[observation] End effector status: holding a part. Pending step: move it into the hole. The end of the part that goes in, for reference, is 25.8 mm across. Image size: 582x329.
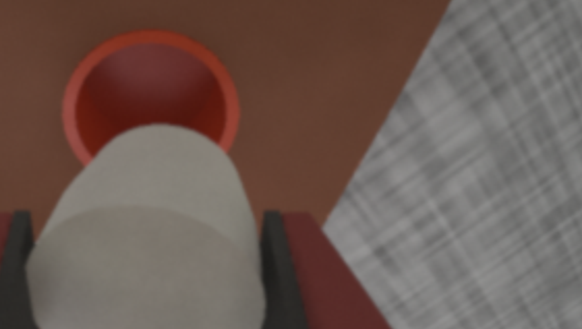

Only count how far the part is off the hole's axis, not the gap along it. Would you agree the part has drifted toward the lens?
No
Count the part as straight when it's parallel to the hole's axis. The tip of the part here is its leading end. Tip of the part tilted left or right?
Right
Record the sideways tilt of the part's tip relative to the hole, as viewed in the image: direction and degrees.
Right, 8°
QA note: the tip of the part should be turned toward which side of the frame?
Left
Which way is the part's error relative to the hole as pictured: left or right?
Right
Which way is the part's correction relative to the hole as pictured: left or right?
Left
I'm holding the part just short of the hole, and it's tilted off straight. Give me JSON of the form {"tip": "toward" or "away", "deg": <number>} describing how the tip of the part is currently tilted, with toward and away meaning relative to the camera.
{"tip": "toward", "deg": 5}
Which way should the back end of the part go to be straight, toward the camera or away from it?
Toward the camera, by 5°.
